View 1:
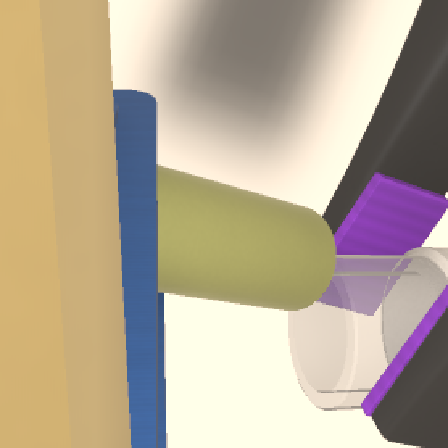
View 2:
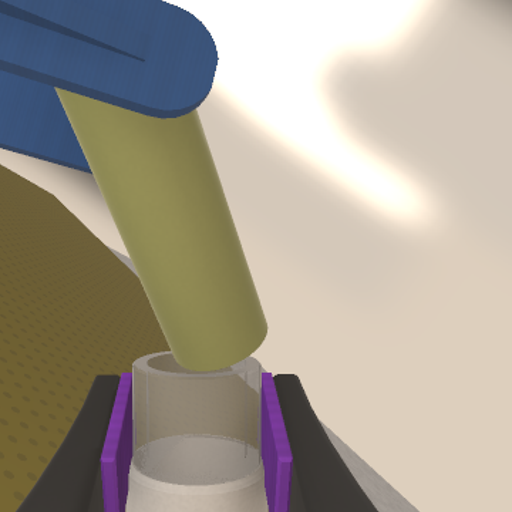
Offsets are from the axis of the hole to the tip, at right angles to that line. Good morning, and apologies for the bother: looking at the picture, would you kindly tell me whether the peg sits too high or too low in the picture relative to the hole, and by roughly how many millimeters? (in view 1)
Too high, by 12 mm
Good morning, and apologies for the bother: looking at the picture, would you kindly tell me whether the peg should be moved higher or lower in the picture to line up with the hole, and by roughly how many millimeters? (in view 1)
Lower, by 12 mm
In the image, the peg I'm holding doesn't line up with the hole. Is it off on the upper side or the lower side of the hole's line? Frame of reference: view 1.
upper
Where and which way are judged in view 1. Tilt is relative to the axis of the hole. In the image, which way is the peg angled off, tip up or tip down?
Tip down
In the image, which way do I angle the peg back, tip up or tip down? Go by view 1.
Tip up
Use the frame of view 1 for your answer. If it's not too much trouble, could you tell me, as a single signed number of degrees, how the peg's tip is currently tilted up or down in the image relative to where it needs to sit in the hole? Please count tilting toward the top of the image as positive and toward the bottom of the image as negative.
-6°
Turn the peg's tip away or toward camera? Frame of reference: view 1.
toward
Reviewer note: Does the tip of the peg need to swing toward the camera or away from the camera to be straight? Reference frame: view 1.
The tip needs to swing 30° toward the camera.
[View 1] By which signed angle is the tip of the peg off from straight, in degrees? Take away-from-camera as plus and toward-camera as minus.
+30°
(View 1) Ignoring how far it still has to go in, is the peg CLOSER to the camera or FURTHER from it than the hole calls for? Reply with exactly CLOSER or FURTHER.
CLOSER
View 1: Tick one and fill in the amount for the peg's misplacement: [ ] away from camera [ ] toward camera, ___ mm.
Toward camera, 5 mm
